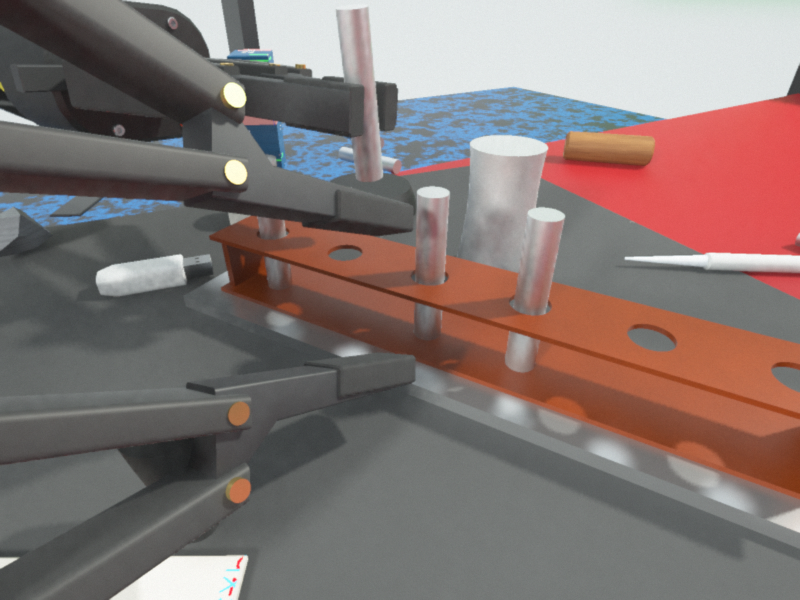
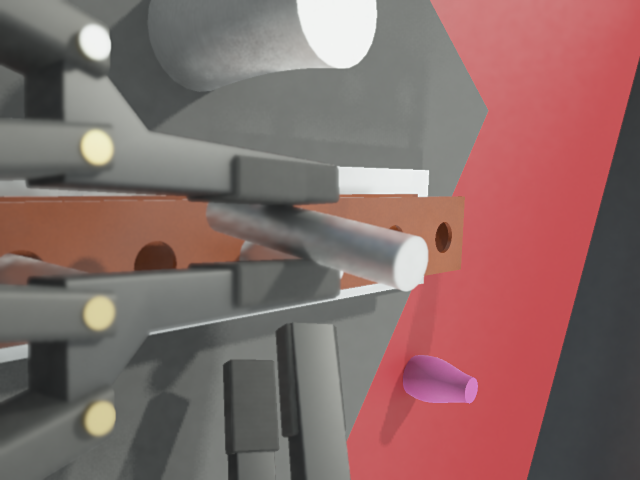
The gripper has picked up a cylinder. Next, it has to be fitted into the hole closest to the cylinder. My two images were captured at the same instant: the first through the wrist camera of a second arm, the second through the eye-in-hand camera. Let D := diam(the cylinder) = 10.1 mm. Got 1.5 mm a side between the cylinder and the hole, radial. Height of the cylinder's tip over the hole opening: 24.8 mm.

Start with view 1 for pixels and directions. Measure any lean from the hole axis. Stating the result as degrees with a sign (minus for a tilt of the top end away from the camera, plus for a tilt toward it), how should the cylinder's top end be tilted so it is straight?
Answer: -5.0°
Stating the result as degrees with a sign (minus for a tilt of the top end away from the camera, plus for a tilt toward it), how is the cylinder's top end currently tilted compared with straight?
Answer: +5.0°
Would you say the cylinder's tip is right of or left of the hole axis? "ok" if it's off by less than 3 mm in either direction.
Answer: Right
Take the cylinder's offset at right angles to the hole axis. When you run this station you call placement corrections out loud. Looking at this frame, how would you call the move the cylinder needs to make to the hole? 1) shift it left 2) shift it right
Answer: 1
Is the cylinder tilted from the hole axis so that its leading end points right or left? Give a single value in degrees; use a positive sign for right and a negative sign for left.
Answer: 4.2
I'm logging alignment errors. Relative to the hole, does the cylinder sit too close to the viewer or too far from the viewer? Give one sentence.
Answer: It sits too far from the viewer.
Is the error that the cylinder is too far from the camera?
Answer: Yes
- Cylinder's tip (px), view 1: (369, 176)
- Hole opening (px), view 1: (345, 252)
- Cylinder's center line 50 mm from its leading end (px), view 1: (353, 21)
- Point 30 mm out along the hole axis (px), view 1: (340, 173)
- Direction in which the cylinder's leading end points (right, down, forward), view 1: [0.06, 0.79, 0.62]
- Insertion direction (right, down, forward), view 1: [0.00, 0.84, 0.54]
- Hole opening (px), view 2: (155, 266)
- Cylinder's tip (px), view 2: (223, 211)
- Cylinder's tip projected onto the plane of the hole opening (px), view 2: (161, 205)
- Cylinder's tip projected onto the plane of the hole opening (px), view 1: (371, 237)
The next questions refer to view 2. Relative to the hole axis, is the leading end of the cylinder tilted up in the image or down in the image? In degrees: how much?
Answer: Up, 6.5 degrees
